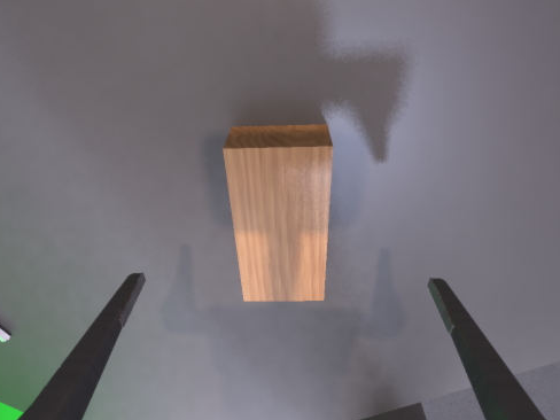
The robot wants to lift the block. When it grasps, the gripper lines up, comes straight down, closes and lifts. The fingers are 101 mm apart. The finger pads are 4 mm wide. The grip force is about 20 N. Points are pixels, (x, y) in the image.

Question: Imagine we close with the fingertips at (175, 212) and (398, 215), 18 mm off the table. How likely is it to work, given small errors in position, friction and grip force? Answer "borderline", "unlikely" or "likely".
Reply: likely
